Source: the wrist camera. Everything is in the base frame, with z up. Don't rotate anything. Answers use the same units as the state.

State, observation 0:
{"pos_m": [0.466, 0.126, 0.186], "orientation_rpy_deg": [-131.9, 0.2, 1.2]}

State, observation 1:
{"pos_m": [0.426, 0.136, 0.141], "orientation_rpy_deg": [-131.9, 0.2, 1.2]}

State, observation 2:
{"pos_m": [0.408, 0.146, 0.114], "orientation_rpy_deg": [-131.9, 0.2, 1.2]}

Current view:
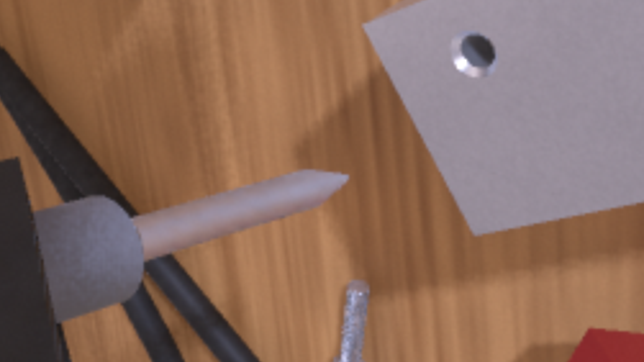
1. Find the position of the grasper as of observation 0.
[0.466, 0.126, 0.186]
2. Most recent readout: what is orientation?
[-131.9, 0.2, 1.2]
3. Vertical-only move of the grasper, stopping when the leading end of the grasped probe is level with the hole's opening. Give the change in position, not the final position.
[0.000, 0.000, -0.031]
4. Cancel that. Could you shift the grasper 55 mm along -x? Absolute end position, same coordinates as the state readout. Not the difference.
[0.353, 0.146, 0.114]
